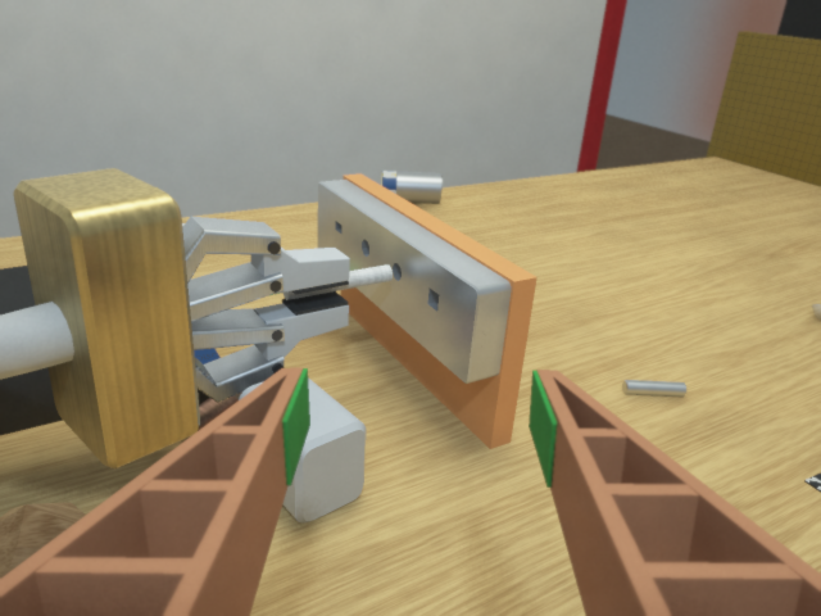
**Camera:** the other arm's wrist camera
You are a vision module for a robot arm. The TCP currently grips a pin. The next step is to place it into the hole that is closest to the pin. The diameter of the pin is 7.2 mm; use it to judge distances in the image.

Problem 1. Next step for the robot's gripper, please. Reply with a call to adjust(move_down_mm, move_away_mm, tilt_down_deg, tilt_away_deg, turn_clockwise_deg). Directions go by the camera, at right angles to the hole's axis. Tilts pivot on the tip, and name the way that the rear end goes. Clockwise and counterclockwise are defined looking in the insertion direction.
adjust(0.2, 1.6, 0, -3, 0)

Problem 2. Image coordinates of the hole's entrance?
(396, 271)

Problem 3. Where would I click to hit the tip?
(388, 272)

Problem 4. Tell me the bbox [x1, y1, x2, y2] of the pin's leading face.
[385, 264, 392, 281]

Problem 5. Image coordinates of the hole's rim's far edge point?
(392, 272)

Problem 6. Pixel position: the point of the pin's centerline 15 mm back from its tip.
(357, 278)

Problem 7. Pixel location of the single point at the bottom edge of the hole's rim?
(398, 280)

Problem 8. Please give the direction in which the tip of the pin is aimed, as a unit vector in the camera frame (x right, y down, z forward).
[0.88, -0.18, 0.45]

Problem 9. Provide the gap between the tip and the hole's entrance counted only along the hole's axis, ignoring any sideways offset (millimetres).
4.9 mm

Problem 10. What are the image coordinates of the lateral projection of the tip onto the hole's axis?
(387, 273)

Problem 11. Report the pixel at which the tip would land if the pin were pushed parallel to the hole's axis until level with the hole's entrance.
(398, 271)
